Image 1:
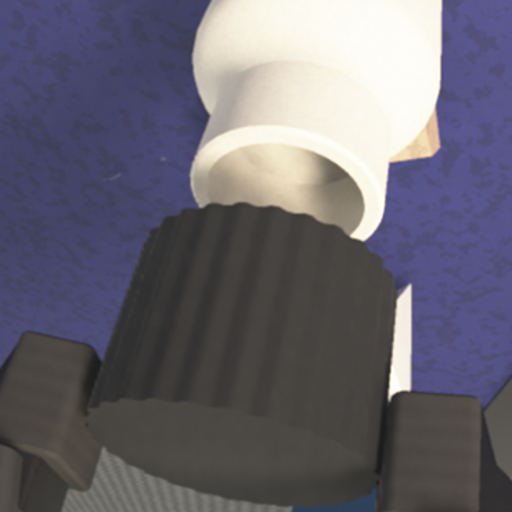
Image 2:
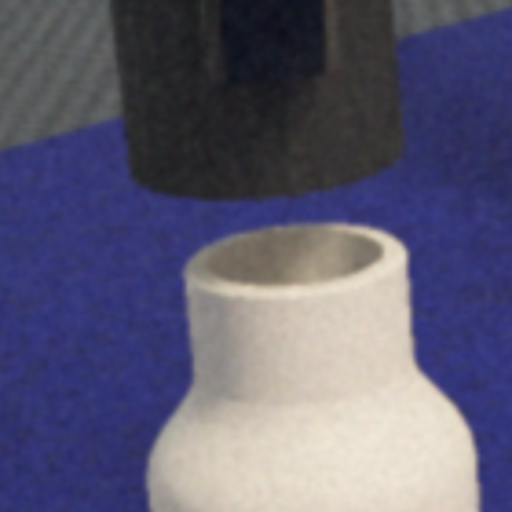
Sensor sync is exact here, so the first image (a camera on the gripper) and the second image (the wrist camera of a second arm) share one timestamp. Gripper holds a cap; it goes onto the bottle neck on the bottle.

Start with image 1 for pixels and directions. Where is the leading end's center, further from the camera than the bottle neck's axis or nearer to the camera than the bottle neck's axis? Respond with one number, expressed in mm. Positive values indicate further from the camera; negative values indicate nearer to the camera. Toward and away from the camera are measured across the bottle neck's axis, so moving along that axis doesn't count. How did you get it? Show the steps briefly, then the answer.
Image 1: leading end at (267, 285), bottle neck at (284, 200)
Image 2: leading end at (267, 159), bottle neck at (294, 256)
Let g be the gap along the axis, d the offset away from image 1's camera, and s the offset to the right in image 1
s ≈ 0.4 mm
In image 1 it looks 12.0 mm out along the axis: 0.77 g + 0.64 d = 12.0
In image 2 it looks -2.6 mm across the axis (right is positive): -0.99 d - 0.11 s = -2.6
Solving: g = 13.4 mm, d = 2.6 mm
Answer: 2.6
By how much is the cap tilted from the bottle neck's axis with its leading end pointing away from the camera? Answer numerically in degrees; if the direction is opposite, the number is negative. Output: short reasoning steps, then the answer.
If it were straight, the cap would be seen about 57° from end-on
It's seen about 58° from end-on
Its rear end leans 58 - 57 = 1° further from the camera, so its leading end points nearer to the camera
Answer: -1
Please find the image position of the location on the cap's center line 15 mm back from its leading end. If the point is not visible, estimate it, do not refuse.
(246, 382)
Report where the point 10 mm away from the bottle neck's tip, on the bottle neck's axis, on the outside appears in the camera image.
(271, 255)
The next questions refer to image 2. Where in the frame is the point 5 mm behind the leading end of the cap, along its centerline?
(263, 122)
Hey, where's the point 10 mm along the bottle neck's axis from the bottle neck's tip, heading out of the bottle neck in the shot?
(289, 183)
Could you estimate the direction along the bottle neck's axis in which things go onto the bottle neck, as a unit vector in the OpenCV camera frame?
[0.07, 0.96, 0.27]
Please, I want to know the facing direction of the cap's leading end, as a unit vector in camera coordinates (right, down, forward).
[0.08, 0.96, 0.28]
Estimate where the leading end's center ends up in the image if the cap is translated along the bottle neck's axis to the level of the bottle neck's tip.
(275, 258)
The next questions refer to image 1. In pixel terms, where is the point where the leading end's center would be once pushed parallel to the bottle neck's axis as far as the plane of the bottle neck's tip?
(284, 211)
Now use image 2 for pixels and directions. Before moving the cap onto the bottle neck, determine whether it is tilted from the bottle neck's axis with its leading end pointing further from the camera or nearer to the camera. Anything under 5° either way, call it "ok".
ok
